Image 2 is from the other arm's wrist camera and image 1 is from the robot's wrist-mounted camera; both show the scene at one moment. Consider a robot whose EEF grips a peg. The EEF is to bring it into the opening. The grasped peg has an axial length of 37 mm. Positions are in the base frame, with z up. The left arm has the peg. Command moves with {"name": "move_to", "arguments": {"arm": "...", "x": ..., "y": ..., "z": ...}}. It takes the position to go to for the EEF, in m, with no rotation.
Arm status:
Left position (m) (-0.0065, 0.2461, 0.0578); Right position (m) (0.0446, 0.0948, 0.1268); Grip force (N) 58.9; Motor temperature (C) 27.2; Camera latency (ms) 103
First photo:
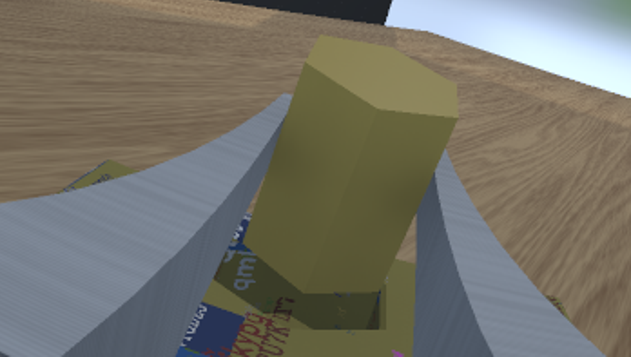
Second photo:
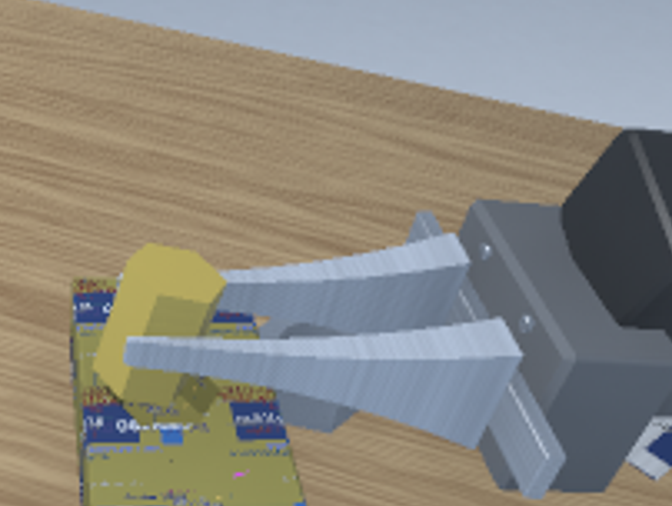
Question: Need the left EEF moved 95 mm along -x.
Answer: {"name": "move_to", "arguments": {"arm": "left", "x": -0.1015, "y": 0.2461, "z": 0.0578}}
